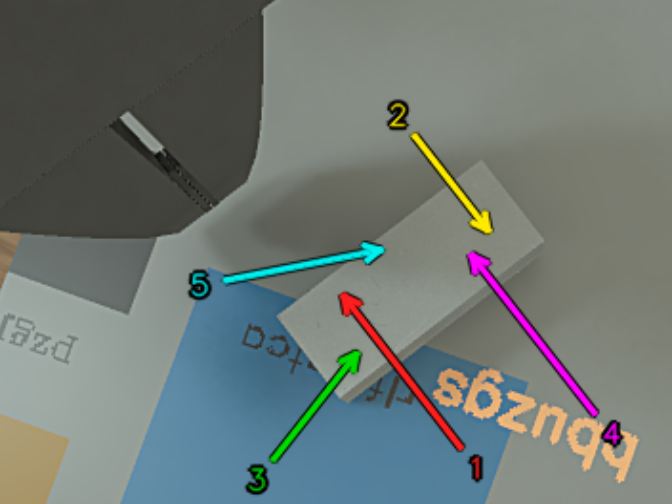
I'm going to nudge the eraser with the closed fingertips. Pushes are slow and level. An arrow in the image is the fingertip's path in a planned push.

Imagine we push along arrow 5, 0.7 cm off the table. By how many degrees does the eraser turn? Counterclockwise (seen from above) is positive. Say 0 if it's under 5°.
0
